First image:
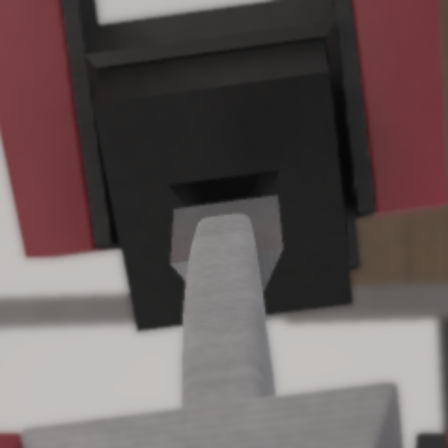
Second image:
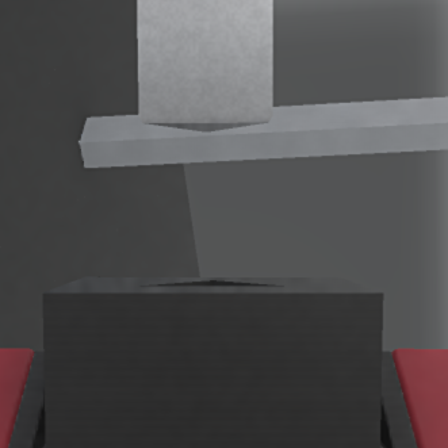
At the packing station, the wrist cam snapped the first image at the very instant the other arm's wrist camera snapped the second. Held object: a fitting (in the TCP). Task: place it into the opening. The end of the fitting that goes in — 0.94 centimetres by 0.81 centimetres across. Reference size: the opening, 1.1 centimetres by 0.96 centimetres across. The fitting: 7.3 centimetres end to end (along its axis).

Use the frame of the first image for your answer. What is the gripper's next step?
Move the fitting 3 mm to the far side. Then slide it straight in.
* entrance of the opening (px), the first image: [228, 208]
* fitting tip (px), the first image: [230, 228]
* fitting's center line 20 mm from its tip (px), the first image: [231, 324]
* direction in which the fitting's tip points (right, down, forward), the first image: [-0.02, -0.52, 0.85]
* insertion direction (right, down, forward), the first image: [-0.01, -0.52, 0.85]
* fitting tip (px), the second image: [206, 126]
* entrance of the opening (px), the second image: [213, 284]
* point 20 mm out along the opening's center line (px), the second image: [213, 13]
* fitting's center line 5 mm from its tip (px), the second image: [205, 55]
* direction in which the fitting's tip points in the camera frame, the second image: [0.01, 0.99, 0.14]
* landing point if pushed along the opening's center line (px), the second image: [206, 285]
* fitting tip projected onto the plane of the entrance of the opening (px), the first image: [229, 183]
